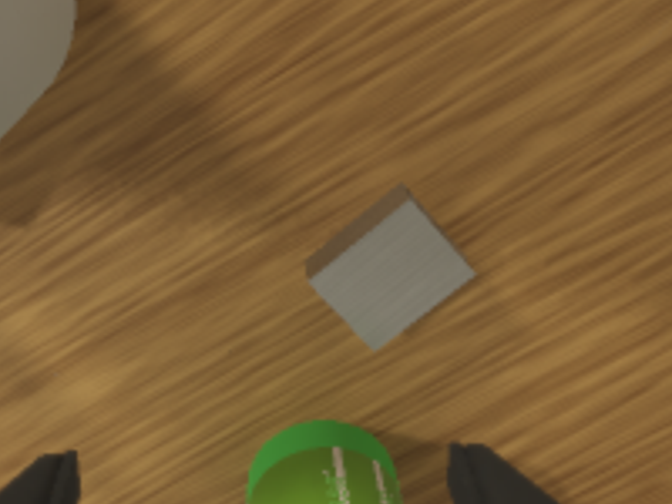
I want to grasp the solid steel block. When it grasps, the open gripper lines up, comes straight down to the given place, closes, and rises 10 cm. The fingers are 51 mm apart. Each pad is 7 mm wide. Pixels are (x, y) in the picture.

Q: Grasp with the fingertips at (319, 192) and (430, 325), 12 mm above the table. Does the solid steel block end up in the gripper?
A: Yes
